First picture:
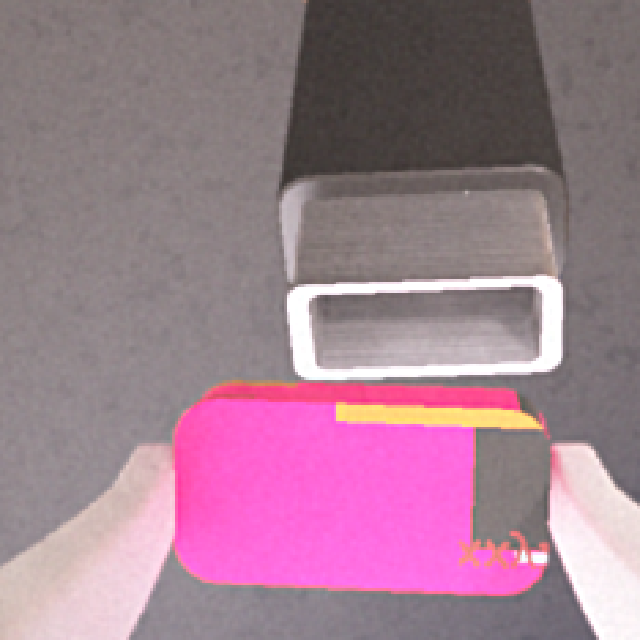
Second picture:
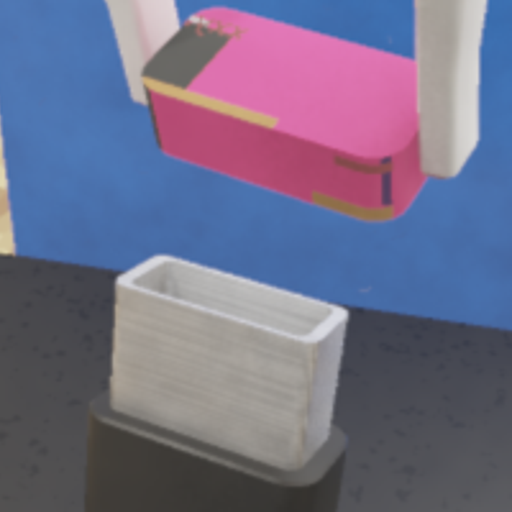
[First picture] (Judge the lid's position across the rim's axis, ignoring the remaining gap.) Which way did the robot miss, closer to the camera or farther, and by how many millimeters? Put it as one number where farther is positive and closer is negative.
+1.4 mm
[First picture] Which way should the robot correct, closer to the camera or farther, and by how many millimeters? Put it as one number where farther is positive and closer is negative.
-1.4 mm
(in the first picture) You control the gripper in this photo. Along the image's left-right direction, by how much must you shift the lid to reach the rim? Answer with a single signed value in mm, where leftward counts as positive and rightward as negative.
-7.8 mm
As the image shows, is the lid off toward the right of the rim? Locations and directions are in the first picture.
No
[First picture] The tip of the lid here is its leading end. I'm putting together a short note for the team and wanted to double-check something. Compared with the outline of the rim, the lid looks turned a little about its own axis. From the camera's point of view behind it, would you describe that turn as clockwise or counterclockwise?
Clockwise
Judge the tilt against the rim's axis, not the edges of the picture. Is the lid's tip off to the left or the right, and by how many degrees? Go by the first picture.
The right, 2°
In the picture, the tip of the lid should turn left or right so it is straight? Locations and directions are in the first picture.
left
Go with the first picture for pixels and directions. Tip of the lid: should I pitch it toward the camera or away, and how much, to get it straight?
Toward, 28°
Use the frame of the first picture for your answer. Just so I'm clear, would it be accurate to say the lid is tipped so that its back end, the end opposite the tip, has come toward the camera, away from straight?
Yes
